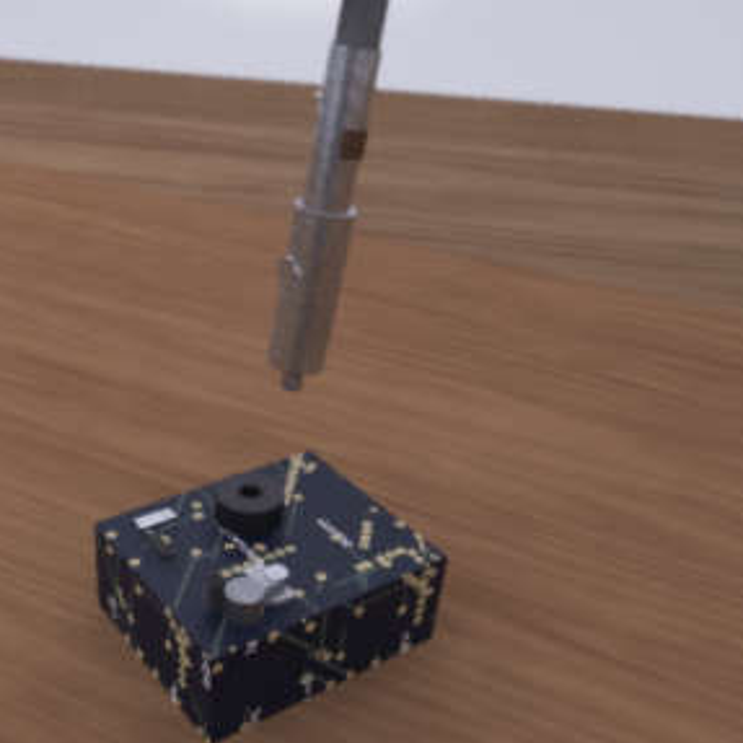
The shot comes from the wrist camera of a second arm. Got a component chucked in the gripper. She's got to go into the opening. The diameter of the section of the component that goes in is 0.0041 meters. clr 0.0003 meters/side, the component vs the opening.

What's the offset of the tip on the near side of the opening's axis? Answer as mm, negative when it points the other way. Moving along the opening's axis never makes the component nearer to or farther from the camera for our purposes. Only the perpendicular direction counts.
-3

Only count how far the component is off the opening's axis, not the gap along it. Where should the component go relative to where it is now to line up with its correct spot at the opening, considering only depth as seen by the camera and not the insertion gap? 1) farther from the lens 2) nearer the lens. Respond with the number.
2

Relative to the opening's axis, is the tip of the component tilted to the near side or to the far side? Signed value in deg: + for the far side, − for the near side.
-3

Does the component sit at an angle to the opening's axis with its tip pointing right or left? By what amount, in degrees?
6 degrees left

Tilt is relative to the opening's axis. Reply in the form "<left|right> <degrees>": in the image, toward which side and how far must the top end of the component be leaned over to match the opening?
left 6

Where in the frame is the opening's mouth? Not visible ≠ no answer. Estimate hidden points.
[250, 491]

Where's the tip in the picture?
[290, 386]

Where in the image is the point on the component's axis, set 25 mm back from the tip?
[316, 254]

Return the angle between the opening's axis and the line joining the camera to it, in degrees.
55

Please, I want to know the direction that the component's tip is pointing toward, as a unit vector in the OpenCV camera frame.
[-0.14, 0.86, 0.49]

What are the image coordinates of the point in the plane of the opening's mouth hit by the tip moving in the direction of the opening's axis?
[282, 486]

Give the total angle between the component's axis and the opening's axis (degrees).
7
